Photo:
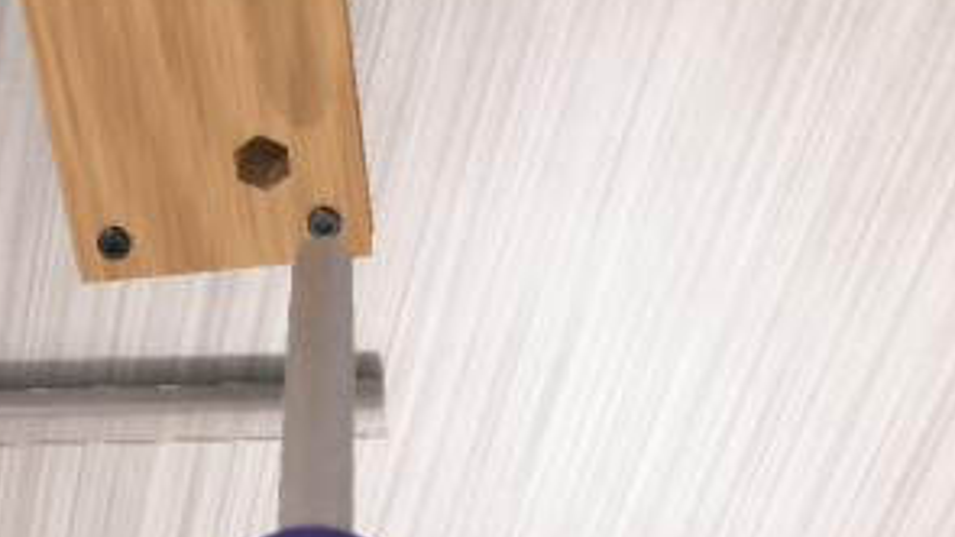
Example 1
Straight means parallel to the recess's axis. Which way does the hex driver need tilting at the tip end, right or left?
Right
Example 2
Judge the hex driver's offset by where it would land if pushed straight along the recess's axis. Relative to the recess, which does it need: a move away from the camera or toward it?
toward
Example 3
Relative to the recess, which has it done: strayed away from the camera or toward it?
away
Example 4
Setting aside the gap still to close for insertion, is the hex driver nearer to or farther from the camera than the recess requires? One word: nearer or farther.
farther
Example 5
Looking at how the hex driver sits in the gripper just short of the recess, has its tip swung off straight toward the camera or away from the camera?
Its tip has swung 4.9° toward the camera.
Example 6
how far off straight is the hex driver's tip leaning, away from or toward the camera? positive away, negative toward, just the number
-4.9°
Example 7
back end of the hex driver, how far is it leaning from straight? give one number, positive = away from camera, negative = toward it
+4.9°
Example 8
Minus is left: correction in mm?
-8 mm
